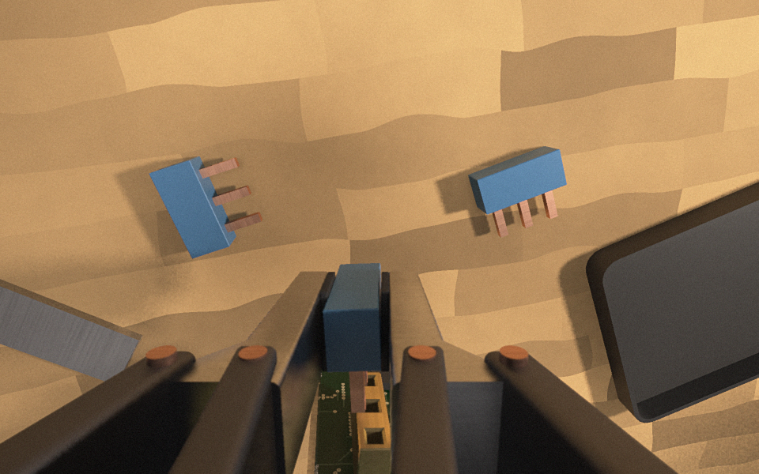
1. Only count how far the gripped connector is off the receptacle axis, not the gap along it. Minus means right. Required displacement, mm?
-3.7 mm
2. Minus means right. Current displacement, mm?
3.7 mm
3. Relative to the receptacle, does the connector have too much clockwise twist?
Yes.
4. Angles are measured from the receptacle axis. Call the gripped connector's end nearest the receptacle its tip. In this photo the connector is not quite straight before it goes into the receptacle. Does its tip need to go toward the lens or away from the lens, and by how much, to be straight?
Away from the lens, 4°
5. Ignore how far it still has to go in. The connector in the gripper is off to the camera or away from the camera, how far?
To the camera, 2.1 mm.
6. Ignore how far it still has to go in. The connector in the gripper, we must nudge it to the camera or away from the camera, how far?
Away from the camera, 2.1 mm.
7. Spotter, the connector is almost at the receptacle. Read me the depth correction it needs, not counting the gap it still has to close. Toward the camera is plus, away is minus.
-2.1 mm
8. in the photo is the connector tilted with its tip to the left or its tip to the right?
right
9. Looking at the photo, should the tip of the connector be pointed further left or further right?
It should be pointed further left.
